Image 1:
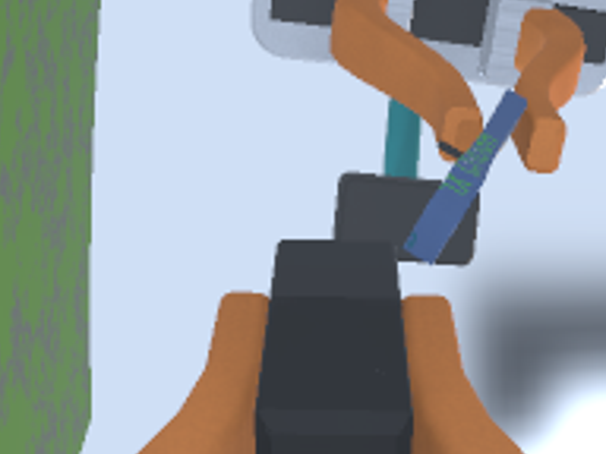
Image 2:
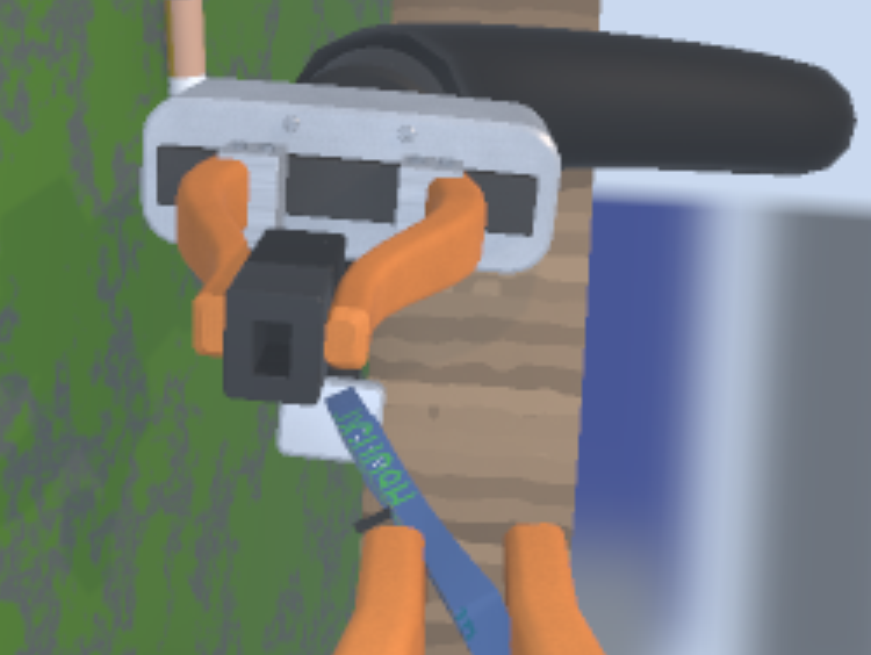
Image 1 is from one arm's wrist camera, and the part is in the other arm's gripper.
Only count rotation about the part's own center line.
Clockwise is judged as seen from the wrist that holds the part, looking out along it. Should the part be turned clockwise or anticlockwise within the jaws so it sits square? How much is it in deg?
18° clockwise
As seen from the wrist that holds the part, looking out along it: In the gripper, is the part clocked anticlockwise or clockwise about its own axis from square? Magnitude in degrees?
18° anticlockwise
